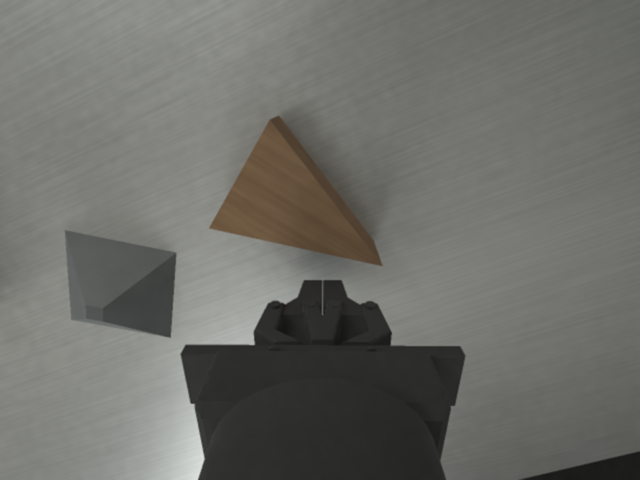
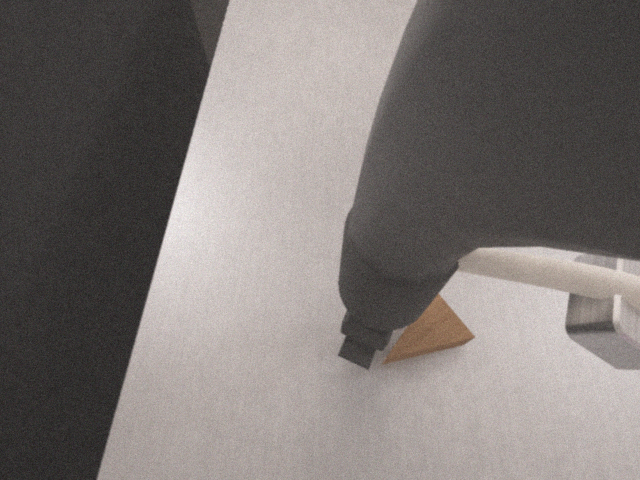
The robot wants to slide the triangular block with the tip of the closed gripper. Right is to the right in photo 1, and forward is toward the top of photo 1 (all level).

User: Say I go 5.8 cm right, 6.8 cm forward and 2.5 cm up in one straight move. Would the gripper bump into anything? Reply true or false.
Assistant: true
